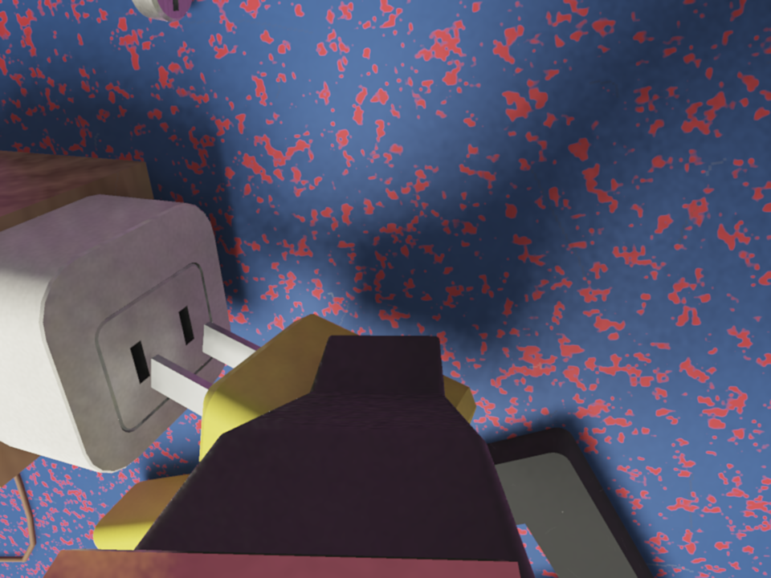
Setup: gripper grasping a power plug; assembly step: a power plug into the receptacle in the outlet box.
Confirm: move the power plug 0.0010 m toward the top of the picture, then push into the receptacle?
Not yet. Tilt the power plug's back end 14.7 degrees toward the top of the picture and 3.9 degrees toward the viewer, pivoting on its tip. Then make that move, and guide it straight in.
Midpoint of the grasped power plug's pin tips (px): [180, 352]
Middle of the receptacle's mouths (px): [164, 343]
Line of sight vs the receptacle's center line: 52.0 degrees
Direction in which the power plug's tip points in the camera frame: [-0.88, -0.39, 0.28]
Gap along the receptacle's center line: 0.0040 m
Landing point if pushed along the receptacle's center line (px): [161, 348]
